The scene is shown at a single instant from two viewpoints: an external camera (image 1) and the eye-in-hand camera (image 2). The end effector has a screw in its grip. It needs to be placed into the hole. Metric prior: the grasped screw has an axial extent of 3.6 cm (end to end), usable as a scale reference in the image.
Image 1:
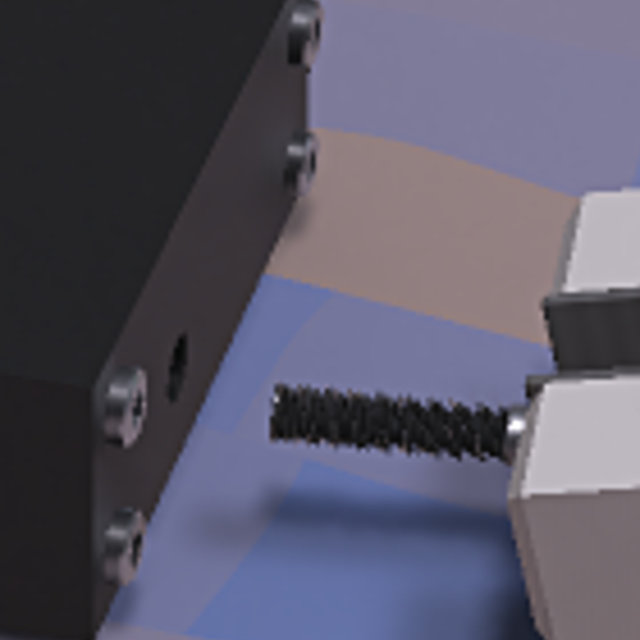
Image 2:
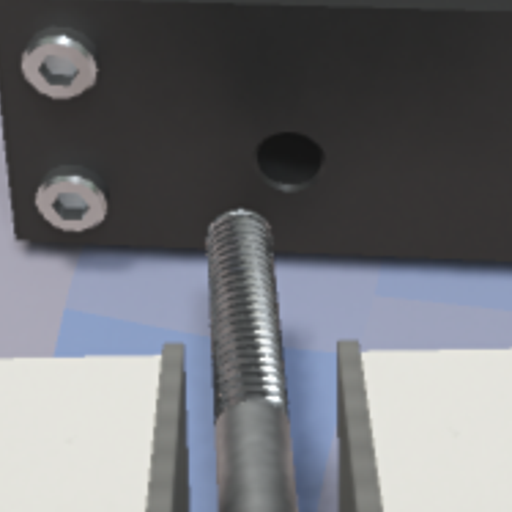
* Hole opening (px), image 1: (178, 368)
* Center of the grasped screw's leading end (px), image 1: (273, 412)
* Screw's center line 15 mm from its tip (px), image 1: (463, 430)
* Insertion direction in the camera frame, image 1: [-0.97, -0.15, 0.16]
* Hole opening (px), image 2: (289, 161)
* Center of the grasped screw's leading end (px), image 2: (239, 233)
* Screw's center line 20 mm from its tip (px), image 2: (253, 445)
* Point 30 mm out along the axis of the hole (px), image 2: (267, 462)
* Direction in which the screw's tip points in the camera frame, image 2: [-0.05, -0.49, 0.87]
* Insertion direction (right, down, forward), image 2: [0.07, -0.49, 0.87]
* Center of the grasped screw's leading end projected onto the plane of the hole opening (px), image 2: (247, 160)
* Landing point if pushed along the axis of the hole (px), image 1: (166, 393)

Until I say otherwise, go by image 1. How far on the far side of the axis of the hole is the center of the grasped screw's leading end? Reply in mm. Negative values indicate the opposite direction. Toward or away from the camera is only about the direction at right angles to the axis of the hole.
-2.7

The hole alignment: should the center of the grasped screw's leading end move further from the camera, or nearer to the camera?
Further

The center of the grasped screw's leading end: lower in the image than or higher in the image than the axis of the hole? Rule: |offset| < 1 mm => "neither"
Lower

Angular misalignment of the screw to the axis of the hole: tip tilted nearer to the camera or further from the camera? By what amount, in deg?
Nearer, 6°

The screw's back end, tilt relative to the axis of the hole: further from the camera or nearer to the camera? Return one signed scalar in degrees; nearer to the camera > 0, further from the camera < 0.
-6

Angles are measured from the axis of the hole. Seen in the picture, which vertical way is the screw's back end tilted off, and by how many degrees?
Up, 4°

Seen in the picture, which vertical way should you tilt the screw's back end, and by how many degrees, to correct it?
Down, 4°

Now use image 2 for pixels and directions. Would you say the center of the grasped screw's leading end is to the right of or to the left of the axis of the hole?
Left

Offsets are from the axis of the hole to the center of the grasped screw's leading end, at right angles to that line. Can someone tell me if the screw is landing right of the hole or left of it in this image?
It's landing left of it.
